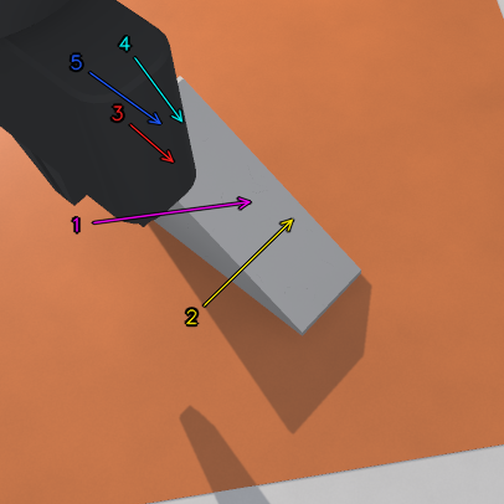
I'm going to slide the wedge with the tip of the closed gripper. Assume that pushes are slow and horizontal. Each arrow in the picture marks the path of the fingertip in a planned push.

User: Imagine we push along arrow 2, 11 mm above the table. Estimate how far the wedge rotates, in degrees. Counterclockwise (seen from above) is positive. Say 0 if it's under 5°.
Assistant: 40
